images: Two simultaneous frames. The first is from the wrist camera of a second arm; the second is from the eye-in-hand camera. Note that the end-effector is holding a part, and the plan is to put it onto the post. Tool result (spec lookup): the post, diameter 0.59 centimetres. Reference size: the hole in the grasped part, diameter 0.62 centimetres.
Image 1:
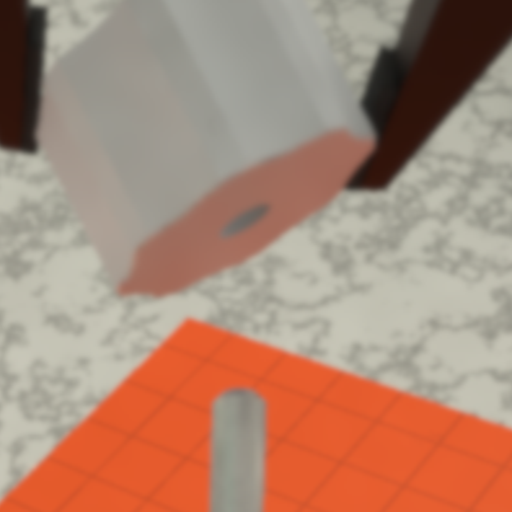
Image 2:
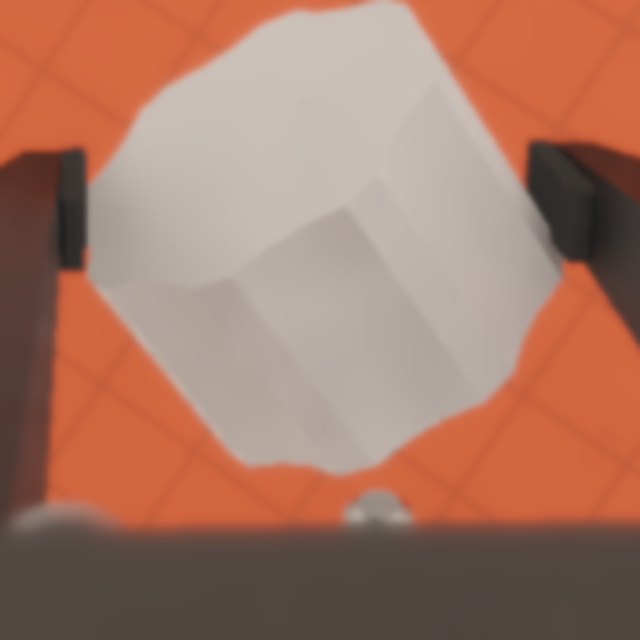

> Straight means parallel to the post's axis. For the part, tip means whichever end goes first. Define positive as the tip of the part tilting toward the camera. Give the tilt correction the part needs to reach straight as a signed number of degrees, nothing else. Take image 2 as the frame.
4.5
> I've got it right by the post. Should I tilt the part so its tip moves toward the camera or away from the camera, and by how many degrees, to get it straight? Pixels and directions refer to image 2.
Tip toward the camera, 4.5°
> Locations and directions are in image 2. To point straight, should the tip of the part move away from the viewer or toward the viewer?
toward
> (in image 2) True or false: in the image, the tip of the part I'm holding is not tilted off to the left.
True
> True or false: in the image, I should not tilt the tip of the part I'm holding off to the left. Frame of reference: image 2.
False
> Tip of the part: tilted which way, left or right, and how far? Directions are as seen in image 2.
29.1° to the right
